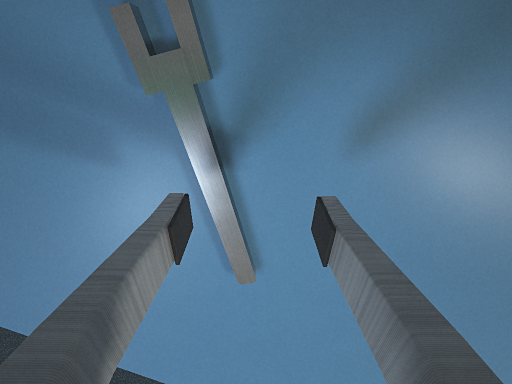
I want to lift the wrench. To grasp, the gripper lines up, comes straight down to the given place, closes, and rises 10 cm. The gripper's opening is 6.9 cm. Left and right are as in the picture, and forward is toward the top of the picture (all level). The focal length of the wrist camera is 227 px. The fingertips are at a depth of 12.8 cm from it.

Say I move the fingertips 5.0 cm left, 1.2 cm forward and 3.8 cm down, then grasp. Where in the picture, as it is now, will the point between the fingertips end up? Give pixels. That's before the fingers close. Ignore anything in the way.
(180, 165)

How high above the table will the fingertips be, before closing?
0.6 cm

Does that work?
Yes.
